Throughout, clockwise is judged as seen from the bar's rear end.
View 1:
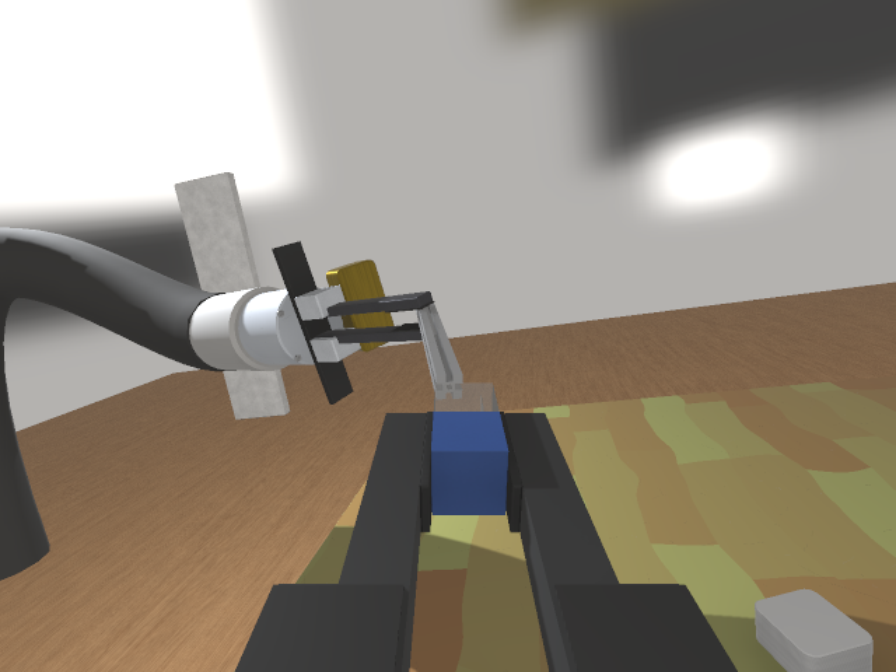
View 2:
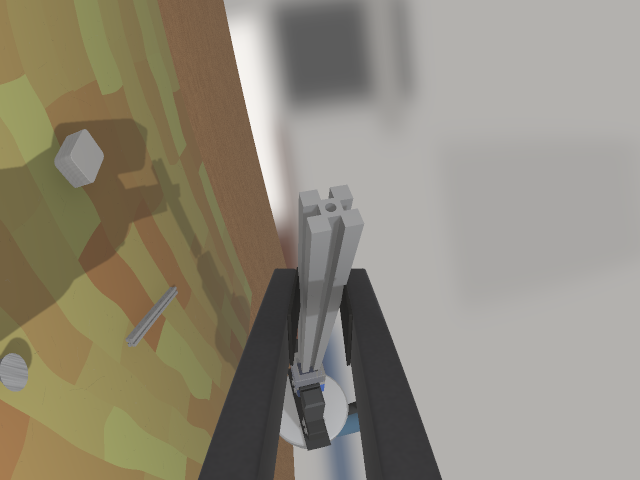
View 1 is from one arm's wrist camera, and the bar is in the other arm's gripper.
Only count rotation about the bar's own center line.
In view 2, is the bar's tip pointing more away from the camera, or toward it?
Away
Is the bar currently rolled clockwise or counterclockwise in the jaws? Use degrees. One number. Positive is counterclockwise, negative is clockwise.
15
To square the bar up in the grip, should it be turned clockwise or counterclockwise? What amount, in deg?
Clockwise, 15°
